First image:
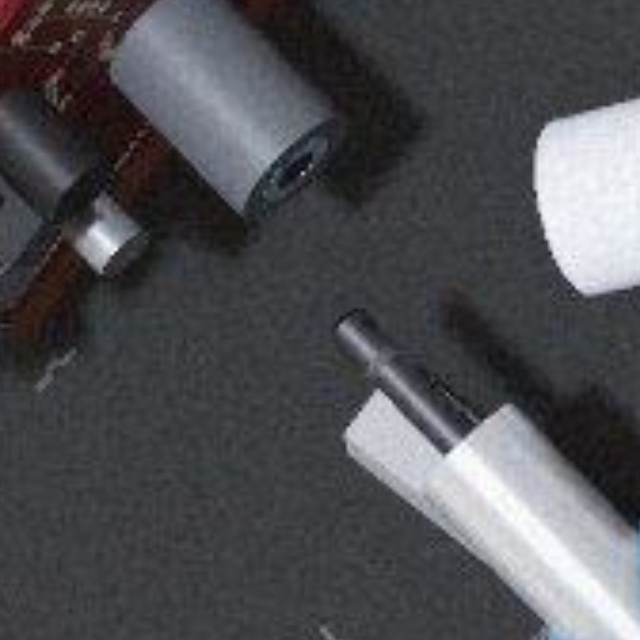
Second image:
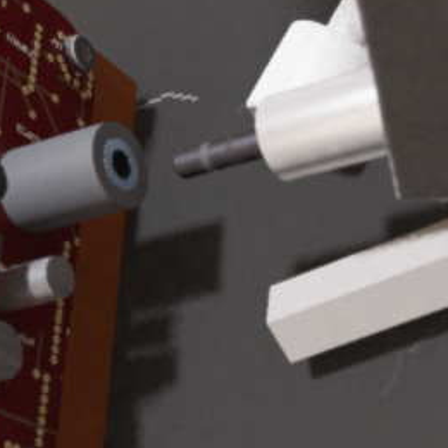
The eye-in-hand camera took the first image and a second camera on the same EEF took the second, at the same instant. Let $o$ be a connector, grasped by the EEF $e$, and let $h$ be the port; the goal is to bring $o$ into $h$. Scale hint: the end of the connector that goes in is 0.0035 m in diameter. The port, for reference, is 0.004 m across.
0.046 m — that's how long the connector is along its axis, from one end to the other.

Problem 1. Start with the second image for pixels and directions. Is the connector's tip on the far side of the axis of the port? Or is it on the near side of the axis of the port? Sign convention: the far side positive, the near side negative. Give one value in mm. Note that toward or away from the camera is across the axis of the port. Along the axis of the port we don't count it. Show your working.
The second image: tip at (178, 166), port at (121, 164)
The first image: tip at (342, 320), port at (295, 169)
Let g be the gap along the axis, d the offset away from the second image's camera, and s the offset downward in the second image
s ≈ 2.1 mm
In the second image it looks 6.4 mm out along the axis: 0.83 g + 0.56 d = 6.4
In the first image it looks -5.6 mm across the axis (right is positive): 0.85 d - 0.53 s = -5.6
Solving: g = 11.3 mm, d = -5.3 mm
So: -5.3
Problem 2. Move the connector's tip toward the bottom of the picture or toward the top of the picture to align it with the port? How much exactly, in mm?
2.1 mm up
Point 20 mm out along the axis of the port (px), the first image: (471, 351)
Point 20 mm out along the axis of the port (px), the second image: (256, 126)
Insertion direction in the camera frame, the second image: [-0.91, 0.21, 0.36]
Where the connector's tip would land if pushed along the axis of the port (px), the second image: (102, 187)
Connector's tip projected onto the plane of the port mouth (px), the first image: (243, 217)
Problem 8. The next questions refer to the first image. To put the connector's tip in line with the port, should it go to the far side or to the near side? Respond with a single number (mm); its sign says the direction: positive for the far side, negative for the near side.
0.9
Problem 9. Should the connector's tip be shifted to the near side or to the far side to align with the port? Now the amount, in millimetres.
0.9 mm to the far side
